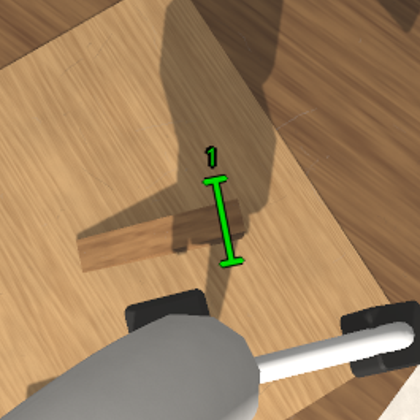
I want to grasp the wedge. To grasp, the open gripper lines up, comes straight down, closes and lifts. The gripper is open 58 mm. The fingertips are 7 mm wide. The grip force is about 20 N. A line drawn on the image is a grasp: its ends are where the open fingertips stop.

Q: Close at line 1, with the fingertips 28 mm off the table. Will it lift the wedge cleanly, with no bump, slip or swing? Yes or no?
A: No
